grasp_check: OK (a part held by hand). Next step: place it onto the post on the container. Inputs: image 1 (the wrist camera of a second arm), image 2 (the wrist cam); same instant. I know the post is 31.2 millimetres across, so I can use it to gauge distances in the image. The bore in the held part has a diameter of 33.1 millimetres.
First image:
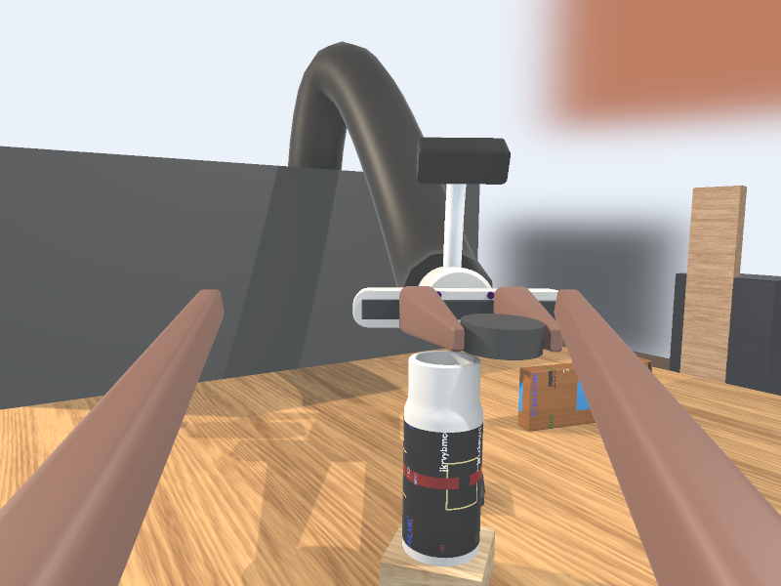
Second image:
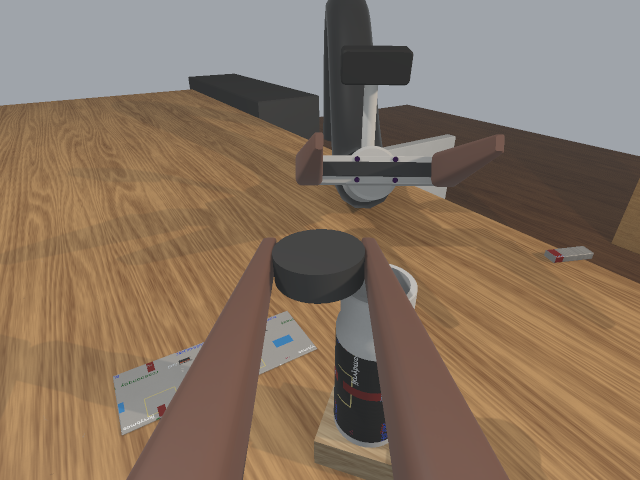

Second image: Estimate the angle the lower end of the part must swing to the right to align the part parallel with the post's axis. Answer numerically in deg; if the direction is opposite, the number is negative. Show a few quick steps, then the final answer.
Lower end at (319, 276)
10 mm back along its center line: (318, 255)
If it were straight, that would be at (319, 255)
The difference has a component of 0.8 px to the left
At about 2.55 px/mm, that's 0.8 / 2.55 = 0.3 mm
Its tail end leans asin(0.3 / 10) = 2° that way, so its lower end points to the right
Answer: -2
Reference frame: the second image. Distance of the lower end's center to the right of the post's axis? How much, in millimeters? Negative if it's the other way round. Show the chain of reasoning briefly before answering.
Lower end at (319, 276), post at (379, 282)
Gap along the axis ≈ 3.6 mm
Pushed straight on, it lands at (319, 284)
Its miss has a component of 59.5 px to the left
Scale that way ≈ 2.45 px/mm
Offset = 59.5 / 2.45 = 24.3 mm
Answer: -24.3
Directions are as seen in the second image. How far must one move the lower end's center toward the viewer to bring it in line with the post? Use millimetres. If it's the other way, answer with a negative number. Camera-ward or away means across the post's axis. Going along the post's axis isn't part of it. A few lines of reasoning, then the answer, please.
The second image: lower end at (319, 276), post at (379, 282)
The first image: lower end at (500, 349), post at (444, 358)
Let g be the gap along the axis, d the offset away from the second image's camera, and s the offset to the right in the second image
s ≈ -24.3 mm
In the second image it looks -0.5 mm out along the axis: 0.81 g + 0.58 d + 0.05 s = -0.5
In the first image it looks 4.4 mm out along the axis: 0.97 g - 0.23 d = 4.4
Solving: g = 3.6 mm, d = -3.8 mm
Answer: -3.8
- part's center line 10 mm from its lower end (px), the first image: (501, 327)
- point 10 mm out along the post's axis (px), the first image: (445, 335)
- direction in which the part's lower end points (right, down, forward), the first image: [-0.04, 0.99, 0.15]
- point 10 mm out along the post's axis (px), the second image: (381, 261)
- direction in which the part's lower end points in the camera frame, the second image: [0.03, 0.88, 0.47]
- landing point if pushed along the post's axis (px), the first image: (500, 357)
